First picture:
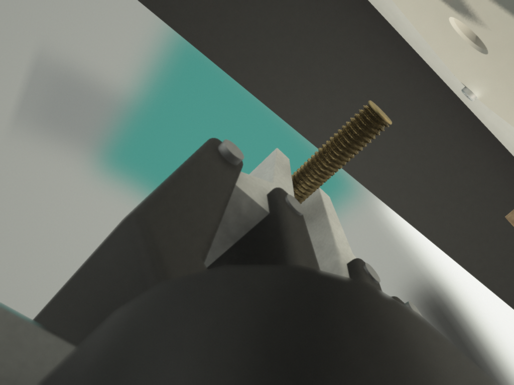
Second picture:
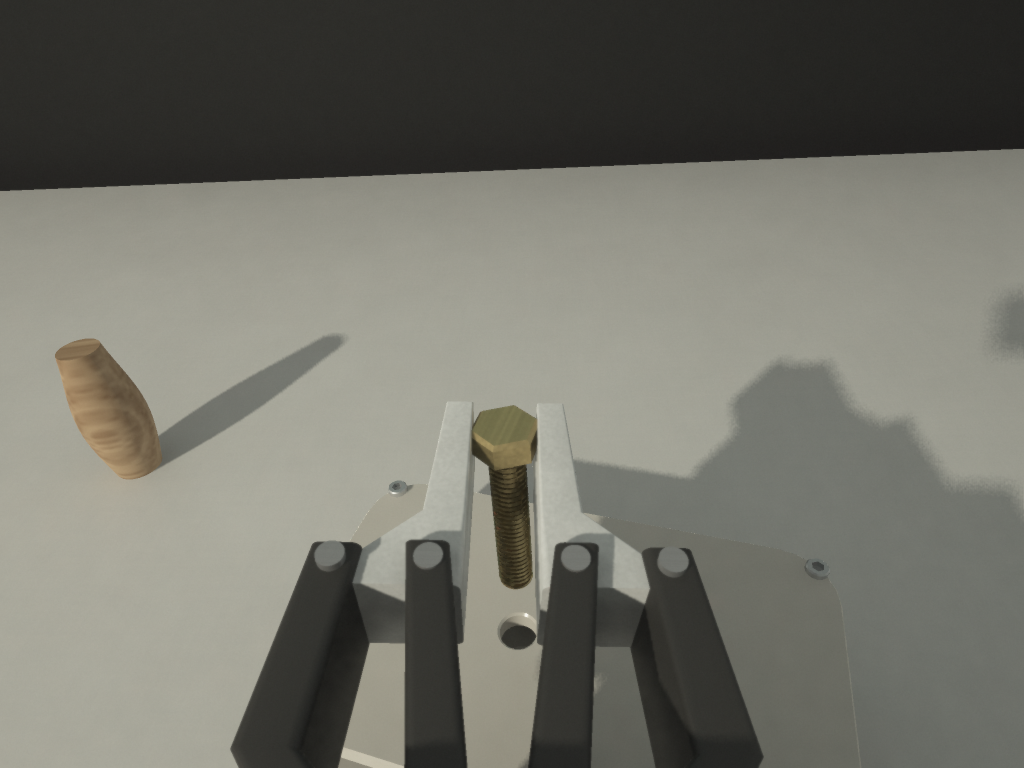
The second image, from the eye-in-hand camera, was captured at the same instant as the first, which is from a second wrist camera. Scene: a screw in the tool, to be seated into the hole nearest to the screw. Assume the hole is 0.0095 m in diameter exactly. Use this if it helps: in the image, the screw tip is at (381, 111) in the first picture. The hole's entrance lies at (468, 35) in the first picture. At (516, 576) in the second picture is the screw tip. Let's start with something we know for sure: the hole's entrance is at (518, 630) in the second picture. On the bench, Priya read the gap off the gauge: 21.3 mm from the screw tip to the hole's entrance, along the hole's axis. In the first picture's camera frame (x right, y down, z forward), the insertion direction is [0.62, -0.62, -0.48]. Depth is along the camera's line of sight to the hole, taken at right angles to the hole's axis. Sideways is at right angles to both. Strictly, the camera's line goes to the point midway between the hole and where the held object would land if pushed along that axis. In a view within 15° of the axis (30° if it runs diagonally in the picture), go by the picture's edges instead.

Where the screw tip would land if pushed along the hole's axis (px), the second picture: (520, 629)
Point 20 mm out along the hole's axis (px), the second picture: (514, 581)
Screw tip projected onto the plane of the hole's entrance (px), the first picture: (465, 33)
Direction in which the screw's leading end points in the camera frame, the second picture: [0.05, 0.81, 0.59]
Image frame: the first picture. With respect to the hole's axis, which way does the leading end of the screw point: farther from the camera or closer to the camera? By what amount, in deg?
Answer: 0 degrees
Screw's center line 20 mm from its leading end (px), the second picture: (511, 517)
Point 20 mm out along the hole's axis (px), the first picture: (387, 109)
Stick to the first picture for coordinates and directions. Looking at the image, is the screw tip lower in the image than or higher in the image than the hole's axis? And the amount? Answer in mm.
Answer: 0.7 mm higher
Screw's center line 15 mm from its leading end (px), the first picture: (334, 154)
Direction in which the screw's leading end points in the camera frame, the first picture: [0.62, -0.62, -0.48]
